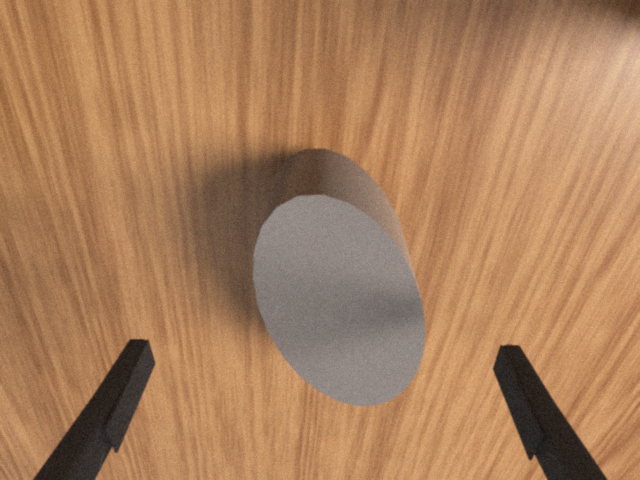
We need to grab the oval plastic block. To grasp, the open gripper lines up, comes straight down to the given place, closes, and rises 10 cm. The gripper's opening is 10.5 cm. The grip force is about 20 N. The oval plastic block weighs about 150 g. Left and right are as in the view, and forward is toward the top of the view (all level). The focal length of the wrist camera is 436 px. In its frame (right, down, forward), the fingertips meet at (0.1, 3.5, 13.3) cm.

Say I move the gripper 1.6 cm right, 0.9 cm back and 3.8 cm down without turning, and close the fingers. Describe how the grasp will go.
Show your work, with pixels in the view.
Open fingertips: (232, 294) and (502, 298)
Their height above the table: 2.2 cm
Way in: clear.
The fingers overlap it by 1.6 cm from their tips.
Width at the pads: 5.8 cm
Once gripped, the pads press on it about 5° from head-on.
Weight: about 150 g
Center of mass: (341, 285), 0.3 cm horizontally from the middle of where it's gripped
The pads can hold that.
Answer: It's held firmly, and lifts cleanly.
